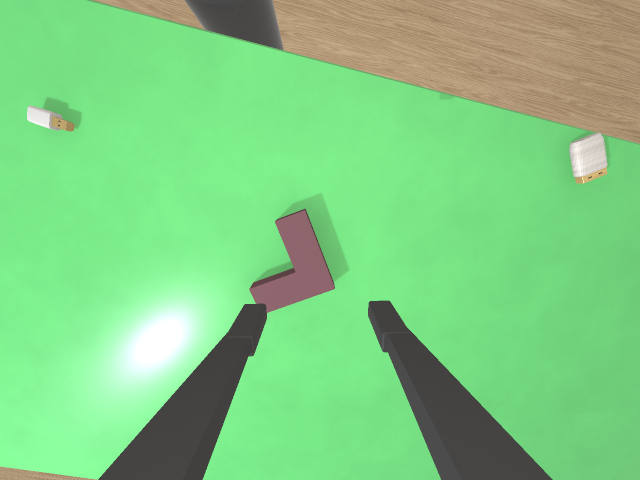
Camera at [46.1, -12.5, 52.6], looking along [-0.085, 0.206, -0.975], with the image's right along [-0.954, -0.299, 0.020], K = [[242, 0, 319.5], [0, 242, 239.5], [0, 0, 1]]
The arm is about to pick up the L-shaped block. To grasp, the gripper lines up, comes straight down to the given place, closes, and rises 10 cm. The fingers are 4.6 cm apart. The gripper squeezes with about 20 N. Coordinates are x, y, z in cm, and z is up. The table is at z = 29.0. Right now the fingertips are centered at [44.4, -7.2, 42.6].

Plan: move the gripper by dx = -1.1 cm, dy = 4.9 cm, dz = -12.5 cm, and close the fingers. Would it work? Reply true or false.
false

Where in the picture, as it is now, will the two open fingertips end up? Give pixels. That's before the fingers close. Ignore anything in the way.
[289, 293] and [335, 292]

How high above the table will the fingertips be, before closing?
1.1 cm

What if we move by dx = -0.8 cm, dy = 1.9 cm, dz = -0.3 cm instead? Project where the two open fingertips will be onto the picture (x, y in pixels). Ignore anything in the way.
[274, 348] and [369, 345]

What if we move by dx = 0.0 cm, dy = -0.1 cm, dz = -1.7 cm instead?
[274, 293] and [362, 291]

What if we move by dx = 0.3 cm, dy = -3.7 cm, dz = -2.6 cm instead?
[288, 222] and [375, 221]

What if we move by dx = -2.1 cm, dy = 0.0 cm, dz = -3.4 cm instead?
[312, 291] and [389, 290]
